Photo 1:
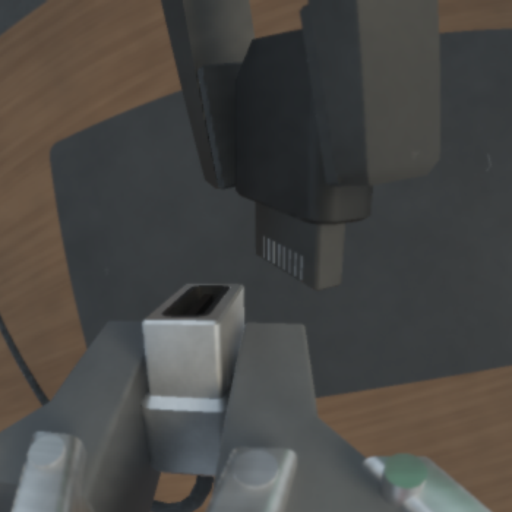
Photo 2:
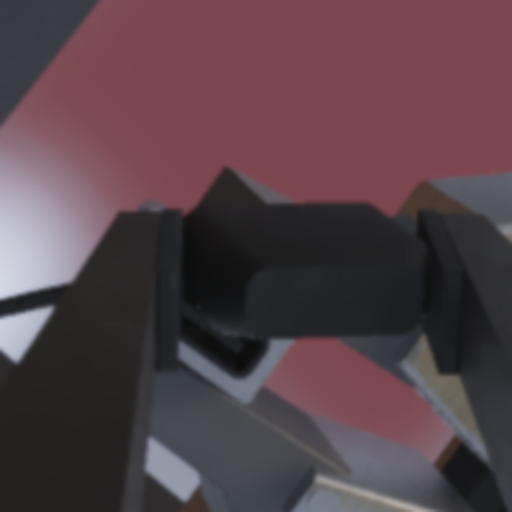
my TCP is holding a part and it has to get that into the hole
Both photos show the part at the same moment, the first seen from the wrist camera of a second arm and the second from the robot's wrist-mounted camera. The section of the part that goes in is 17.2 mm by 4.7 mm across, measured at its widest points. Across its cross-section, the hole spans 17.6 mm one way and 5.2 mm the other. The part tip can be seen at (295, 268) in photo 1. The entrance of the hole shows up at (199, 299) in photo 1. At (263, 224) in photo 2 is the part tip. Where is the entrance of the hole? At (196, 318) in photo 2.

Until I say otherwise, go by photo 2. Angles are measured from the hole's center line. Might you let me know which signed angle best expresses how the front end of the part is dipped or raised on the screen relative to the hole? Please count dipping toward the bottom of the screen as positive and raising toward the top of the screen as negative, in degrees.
-6°
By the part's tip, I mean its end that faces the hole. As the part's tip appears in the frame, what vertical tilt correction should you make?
Tip tilted down
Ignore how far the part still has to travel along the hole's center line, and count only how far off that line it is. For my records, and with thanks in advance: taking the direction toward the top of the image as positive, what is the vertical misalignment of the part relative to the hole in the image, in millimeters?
+12.2 mm
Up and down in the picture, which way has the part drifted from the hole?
Up
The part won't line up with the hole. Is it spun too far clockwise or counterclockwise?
It's spun 35° too far counterclockwise.
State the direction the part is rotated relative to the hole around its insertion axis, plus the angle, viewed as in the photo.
counterclockwise, 35°
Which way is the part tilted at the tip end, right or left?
Left
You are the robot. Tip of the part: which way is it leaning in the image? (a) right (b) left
b
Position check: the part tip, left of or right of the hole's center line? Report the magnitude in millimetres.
right, 8.0 mm
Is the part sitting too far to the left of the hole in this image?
No
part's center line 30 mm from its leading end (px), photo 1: (301, 61)
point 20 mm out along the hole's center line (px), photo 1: (196, 167)
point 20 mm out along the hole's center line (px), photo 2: (196, 351)
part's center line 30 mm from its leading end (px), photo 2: (326, 292)
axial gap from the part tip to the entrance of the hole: 4.9 mm
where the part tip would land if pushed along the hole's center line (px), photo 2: (261, 219)
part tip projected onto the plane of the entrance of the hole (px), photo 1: (294, 300)
